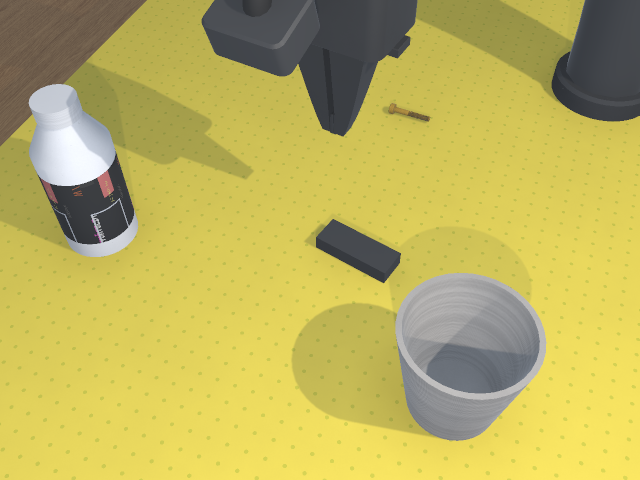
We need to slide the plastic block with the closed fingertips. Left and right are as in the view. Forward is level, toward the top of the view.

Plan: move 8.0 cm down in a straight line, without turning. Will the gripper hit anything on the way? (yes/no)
no
